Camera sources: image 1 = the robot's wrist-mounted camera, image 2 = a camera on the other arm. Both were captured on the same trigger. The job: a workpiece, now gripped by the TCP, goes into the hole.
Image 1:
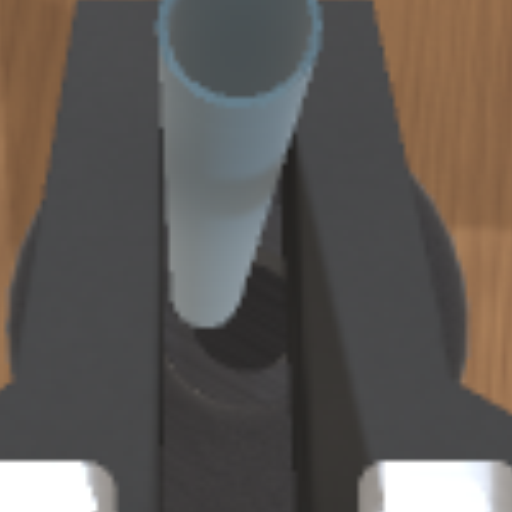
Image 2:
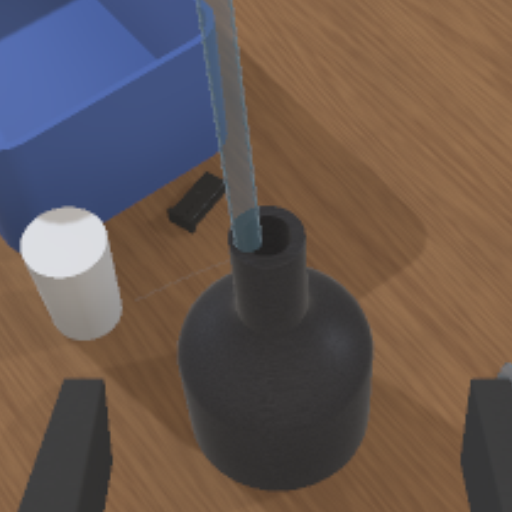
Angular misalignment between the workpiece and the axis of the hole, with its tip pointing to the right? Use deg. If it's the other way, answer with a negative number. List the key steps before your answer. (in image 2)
Tip at (248, 241)
50 mm back along its center line: (227, 94)
If it were straight, that would be at (233, 99)
The difference has a component of 5.9 px to the left
At about 4.84 px/mm, that's 5.9 / 4.84 = 1.2 mm
Its back end leans asin(1.2 / 50) = 1° that way, so its tip points to the right
So: +1
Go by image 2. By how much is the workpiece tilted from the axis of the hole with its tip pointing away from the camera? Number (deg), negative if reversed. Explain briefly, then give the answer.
If it were straight, the workpiece would be seen about 36° from end-on
It's seen about 38° from end-on
Its back end leans 38 - 36 = 2° further from the camera, so its tip points nearer to the camera
So: -2
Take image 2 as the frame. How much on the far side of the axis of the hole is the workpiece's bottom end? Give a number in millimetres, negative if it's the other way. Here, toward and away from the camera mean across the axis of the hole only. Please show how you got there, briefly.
Tip at (248, 241), hole at (266, 235)
Gap along the axis ≈ 0.3 mm
Pushed straight in, it lands at (248, 241)
Its miss has a component of 4.3 px nearer to the camera
Scale that way ≈ 3.32 px/mm
Offset = 4.3 / 3.32 = 1.3 mm
So: -1.3
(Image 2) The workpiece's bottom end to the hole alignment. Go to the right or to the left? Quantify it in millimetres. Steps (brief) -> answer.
Tip at (248, 241), hole at (266, 235)
Gap along the axis ≈ 0.3 mm
Pushed straight in, it lands at (248, 241)
Its miss has a component of 19.0 px to the left
Scale that way ≈ 4.08 px/mm
Offset = 19.0 / 4.08 = 4.7 mm
So: right, 4.7 mm
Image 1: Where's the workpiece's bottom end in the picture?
(205, 293)
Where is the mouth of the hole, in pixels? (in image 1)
(251, 310)
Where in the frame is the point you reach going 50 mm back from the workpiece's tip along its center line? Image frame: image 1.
(211, 246)
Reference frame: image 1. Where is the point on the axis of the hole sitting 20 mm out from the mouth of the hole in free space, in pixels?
(257, 303)
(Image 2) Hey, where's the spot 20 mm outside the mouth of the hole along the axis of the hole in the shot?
(262, 184)
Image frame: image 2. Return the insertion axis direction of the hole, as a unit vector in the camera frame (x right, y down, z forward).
[0.02, 0.50, 0.86]
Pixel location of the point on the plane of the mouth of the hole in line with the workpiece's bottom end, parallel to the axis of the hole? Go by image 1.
(205, 293)
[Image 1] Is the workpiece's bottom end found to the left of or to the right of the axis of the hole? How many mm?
left, 4.5 mm
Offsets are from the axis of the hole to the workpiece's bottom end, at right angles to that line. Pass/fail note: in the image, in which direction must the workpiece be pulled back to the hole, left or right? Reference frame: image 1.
Right
